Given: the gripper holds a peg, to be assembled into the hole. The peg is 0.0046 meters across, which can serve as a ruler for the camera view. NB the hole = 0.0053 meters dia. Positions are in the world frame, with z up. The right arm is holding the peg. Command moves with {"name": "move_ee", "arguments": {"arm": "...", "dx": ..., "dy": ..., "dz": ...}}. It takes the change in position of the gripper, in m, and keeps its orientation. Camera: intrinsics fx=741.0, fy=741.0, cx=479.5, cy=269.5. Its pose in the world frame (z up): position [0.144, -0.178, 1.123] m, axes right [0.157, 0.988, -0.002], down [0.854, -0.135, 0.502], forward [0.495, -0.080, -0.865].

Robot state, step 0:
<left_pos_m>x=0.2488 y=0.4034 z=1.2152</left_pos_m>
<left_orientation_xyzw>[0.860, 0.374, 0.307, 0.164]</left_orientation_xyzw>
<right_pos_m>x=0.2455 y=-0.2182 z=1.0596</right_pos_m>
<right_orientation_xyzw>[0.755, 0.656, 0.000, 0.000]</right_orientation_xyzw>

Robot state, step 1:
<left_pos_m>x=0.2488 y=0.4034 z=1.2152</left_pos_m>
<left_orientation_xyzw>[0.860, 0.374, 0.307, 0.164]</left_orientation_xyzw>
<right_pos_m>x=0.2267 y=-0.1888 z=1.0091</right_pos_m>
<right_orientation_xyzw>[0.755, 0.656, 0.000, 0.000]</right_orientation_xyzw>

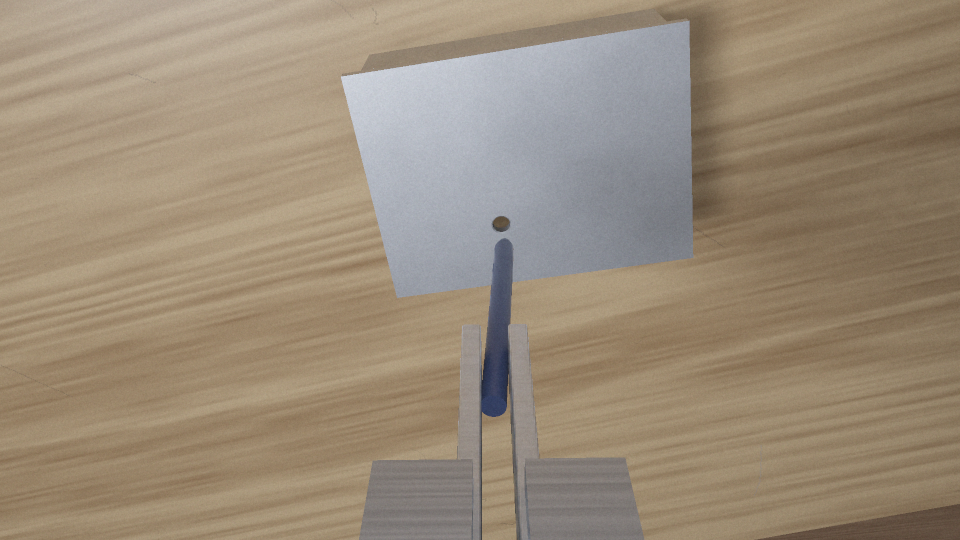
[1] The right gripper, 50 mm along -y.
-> {"name": "move_ee", "arguments": {"arm": "right", "dx": 0.0000, "dy": -0.0500, "dz": 0.0000}}
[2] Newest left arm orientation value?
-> [0.860, 0.374, 0.307, 0.164]
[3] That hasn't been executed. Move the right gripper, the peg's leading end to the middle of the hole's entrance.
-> {"name": "move_ee", "arguments": {"arm": "right", "dx": 0.0159, "dy": -0.0021, "dz": -0.0421}}
